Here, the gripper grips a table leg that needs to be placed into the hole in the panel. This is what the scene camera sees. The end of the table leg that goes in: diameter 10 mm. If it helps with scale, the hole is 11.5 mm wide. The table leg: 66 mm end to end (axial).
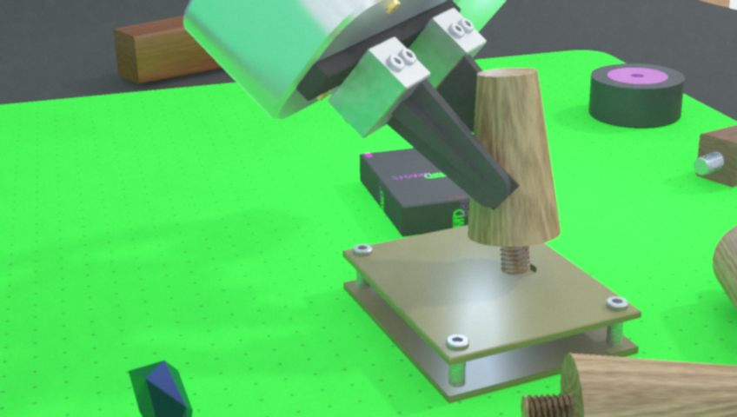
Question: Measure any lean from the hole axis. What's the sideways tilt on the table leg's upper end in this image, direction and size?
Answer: Left, 4°

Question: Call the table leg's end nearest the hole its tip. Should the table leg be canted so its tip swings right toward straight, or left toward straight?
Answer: Left

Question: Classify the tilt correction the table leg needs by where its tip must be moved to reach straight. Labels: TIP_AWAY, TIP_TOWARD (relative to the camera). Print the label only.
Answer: TIP_AWAY

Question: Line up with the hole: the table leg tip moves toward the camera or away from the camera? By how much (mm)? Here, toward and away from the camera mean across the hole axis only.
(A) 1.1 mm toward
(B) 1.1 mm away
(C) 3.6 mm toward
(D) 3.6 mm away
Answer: D
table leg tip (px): (515, 269)
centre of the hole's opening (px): (519, 268)
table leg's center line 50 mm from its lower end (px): (509, 122)
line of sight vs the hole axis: 64°
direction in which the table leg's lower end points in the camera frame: [0.07, 0.96, 0.25]
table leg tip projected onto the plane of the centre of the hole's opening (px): (515, 273)
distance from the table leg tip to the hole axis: 3.8 mm
